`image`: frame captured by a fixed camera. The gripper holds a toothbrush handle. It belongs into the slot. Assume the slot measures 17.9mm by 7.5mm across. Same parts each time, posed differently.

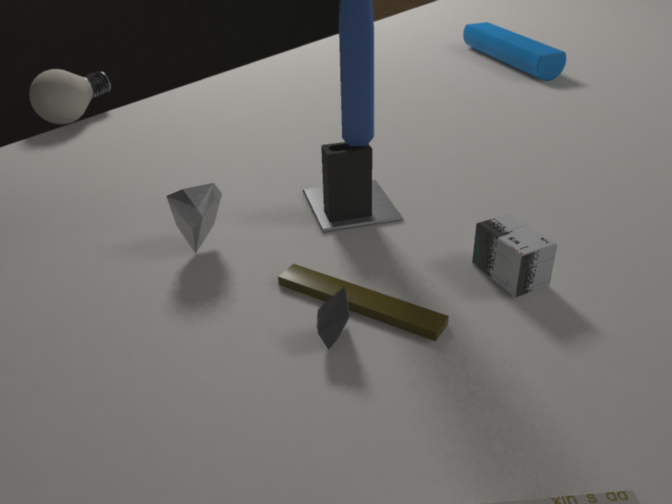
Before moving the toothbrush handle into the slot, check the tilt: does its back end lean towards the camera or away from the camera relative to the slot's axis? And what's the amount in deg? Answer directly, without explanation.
away, 1°
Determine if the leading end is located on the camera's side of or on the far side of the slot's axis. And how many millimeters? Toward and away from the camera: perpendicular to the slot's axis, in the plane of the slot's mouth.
far side, 1 mm

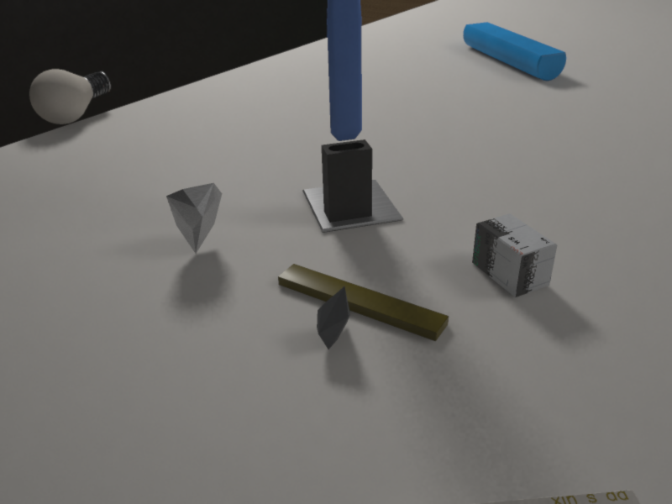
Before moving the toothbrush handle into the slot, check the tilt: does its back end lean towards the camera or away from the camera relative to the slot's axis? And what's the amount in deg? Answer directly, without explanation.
0°
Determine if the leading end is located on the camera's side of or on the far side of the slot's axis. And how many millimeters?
0 mm

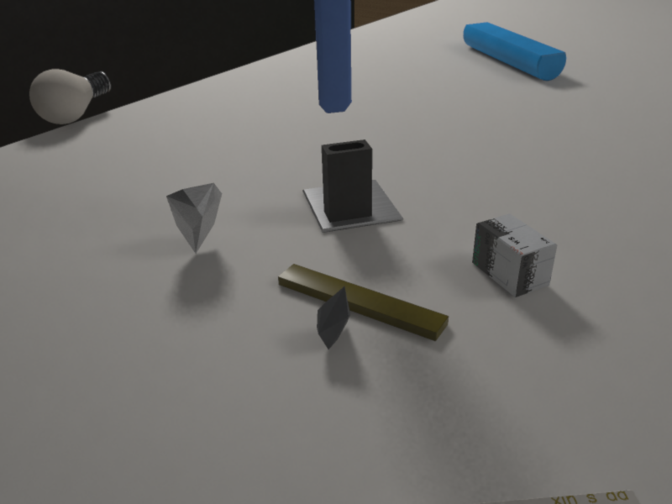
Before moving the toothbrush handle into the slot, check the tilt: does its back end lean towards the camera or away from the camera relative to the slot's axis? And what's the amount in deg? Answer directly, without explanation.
0°
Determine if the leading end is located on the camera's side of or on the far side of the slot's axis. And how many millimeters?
camera's side, 4 mm

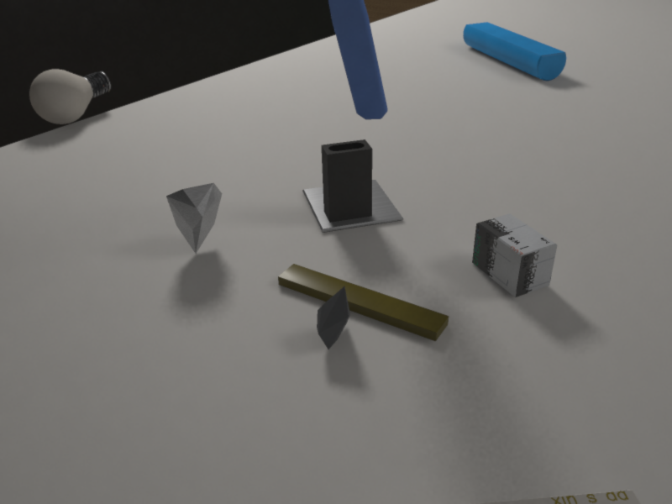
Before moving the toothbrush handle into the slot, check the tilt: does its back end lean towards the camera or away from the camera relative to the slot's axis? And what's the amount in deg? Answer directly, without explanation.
towards, 21°
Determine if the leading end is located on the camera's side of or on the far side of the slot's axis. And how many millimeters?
far side, 6 mm

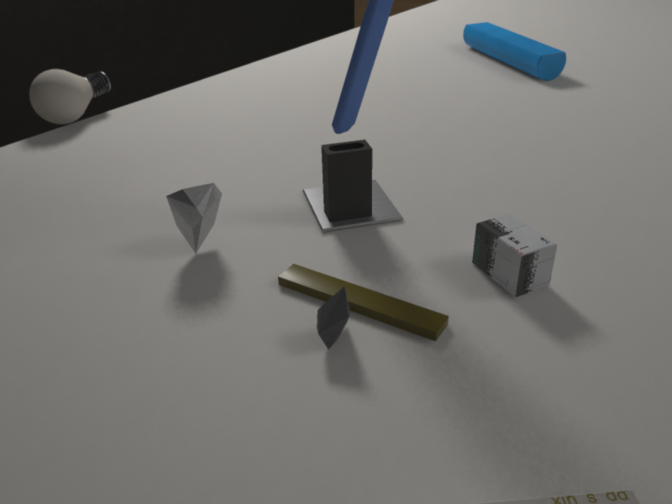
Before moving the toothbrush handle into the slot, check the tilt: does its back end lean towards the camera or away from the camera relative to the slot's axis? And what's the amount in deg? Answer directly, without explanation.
towards, 6°
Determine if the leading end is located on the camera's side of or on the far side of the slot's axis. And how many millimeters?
0 mm

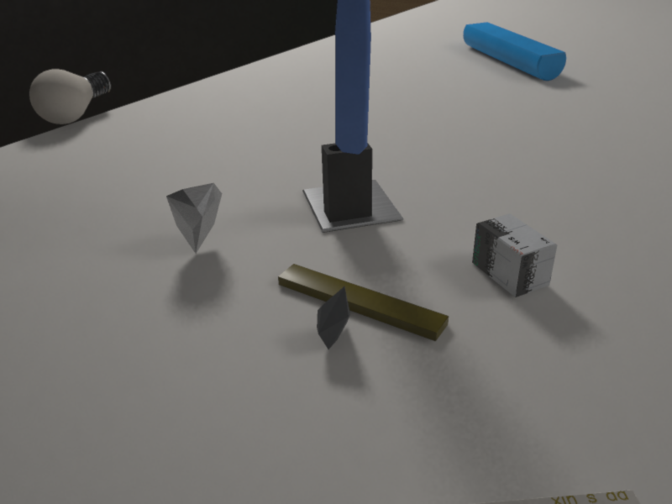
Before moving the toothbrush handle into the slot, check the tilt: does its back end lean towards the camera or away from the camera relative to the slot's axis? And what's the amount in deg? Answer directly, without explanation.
towards, 5°
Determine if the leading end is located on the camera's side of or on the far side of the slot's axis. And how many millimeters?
camera's side, 9 mm

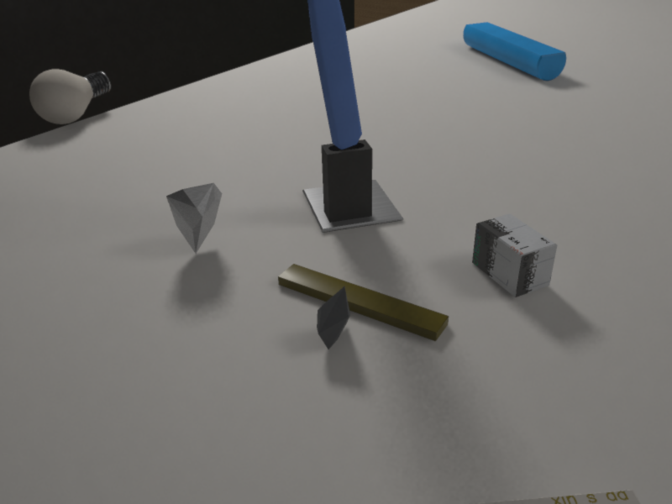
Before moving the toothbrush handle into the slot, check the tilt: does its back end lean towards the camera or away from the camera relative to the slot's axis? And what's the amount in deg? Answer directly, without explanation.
towards, 5°
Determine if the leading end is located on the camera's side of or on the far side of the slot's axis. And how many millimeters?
camera's side, 3 mm

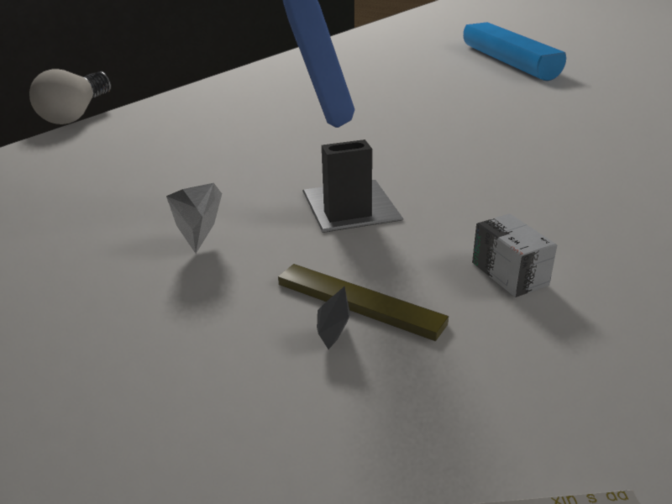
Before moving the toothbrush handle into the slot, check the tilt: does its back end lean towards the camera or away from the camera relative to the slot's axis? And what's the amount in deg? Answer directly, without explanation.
towards, 5°
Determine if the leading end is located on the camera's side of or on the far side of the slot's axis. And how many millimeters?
far side, 6 mm
